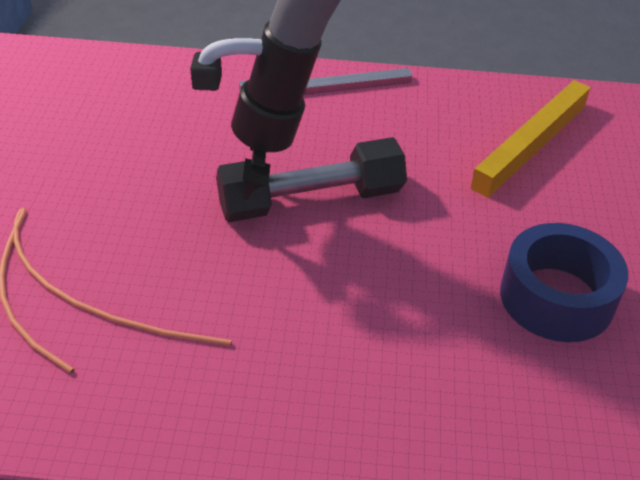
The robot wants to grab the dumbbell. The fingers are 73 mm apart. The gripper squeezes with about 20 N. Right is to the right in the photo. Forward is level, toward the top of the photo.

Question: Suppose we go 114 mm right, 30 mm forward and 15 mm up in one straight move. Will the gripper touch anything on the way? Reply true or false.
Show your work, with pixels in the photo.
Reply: Path of the gripper's tip: (249, 173) to (360, 146)
Height above the table: 40 mm to 54 mm
Nothing is in the way.
Answer: false
